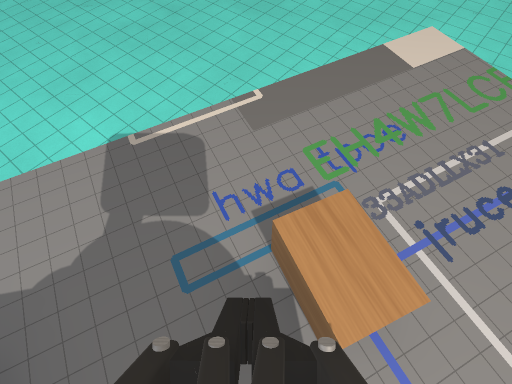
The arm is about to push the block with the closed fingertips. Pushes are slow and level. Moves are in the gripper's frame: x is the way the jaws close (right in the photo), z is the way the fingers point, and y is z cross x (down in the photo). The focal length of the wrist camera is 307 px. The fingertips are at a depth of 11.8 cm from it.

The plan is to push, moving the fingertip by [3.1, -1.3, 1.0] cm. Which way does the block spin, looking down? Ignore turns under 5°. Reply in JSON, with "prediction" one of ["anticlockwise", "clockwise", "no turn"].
{"prediction": "no turn"}
